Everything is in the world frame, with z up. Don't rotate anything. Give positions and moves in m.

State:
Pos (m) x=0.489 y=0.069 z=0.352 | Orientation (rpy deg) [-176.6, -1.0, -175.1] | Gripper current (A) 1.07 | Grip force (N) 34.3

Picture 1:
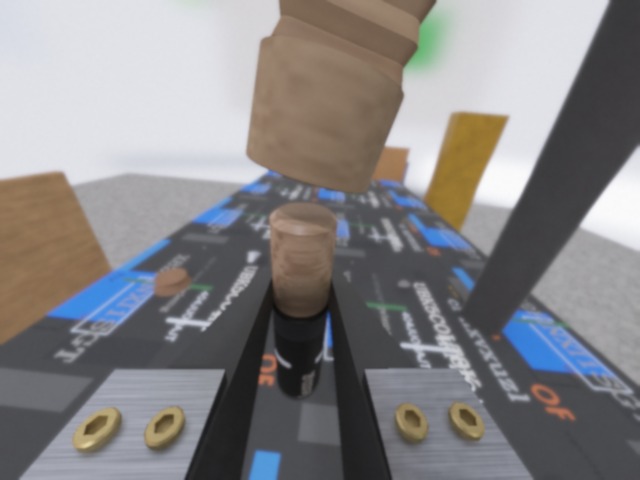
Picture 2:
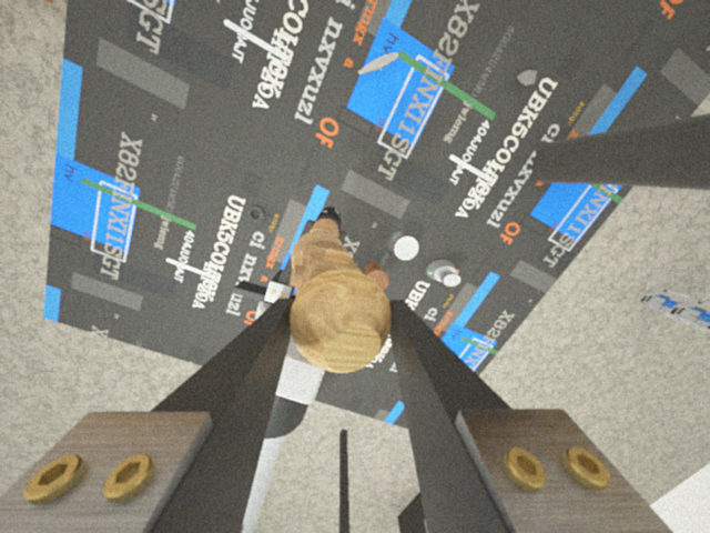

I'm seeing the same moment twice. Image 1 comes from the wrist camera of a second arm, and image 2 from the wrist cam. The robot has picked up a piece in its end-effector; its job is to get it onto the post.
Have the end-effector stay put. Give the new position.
x=0.489 y=0.069 z=0.352
